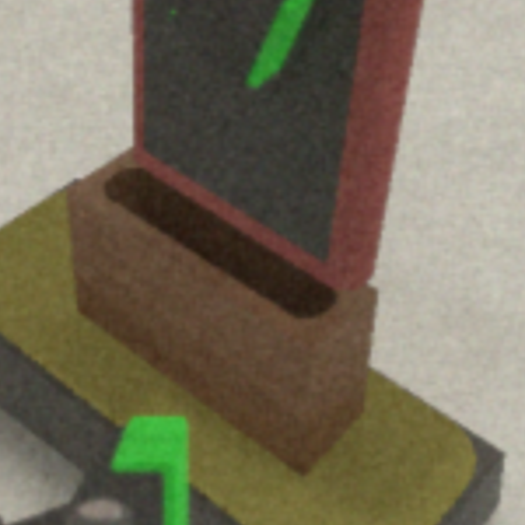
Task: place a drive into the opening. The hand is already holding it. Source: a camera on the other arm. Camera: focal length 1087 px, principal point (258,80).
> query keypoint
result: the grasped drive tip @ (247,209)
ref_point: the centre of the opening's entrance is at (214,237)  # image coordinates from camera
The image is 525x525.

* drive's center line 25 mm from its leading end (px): (255,106)
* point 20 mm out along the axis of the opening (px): (215,159)
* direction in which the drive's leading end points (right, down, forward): [-0.06, 0.81, 0.59]
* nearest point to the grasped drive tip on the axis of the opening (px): (214,202)
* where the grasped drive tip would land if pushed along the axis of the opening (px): (246,244)
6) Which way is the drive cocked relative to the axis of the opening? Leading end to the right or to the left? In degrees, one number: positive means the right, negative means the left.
-2
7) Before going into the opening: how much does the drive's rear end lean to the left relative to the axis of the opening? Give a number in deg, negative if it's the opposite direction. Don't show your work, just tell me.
-2
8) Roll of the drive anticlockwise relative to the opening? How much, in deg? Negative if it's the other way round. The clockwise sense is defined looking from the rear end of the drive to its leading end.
1
